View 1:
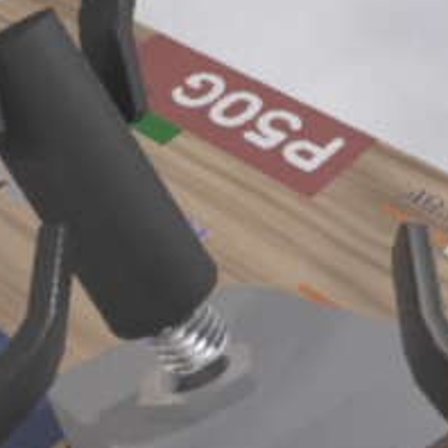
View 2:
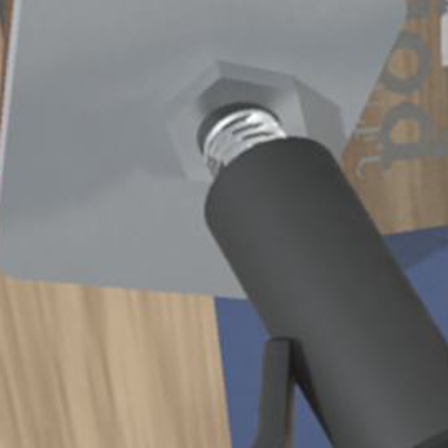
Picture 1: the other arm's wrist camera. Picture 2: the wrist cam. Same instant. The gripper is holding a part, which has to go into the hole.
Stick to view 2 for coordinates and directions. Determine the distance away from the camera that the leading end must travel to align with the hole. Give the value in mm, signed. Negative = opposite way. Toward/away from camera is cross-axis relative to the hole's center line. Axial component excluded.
3.5
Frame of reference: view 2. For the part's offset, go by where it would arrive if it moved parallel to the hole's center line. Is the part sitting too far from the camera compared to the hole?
No
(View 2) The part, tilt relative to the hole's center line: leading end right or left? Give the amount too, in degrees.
14° left
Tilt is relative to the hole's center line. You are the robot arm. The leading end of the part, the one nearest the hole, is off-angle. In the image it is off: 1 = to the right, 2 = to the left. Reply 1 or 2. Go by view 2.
2
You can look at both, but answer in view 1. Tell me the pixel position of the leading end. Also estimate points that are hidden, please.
(197, 351)
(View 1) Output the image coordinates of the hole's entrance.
(194, 372)
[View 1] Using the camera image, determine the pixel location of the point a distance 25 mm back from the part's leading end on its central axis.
(141, 262)
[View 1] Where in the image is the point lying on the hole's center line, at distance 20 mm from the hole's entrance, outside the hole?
(163, 293)
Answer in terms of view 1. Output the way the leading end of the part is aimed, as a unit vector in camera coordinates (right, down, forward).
[0.46, 0.78, 0.42]
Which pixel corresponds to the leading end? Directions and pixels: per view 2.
(241, 142)
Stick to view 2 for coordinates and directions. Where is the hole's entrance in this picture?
(240, 137)
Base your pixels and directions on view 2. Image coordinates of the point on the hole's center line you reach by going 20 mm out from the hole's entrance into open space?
(255, 210)
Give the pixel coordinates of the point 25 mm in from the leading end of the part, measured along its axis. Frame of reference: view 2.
(294, 231)
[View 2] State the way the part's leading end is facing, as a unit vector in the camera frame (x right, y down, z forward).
[-0.44, -0.75, 0.50]
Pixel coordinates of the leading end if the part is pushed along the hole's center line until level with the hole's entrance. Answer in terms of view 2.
(237, 123)
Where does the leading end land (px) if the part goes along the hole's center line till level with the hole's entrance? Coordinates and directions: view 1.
(206, 373)
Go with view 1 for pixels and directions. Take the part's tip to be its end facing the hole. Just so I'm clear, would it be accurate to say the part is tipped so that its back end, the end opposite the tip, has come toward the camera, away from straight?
Yes
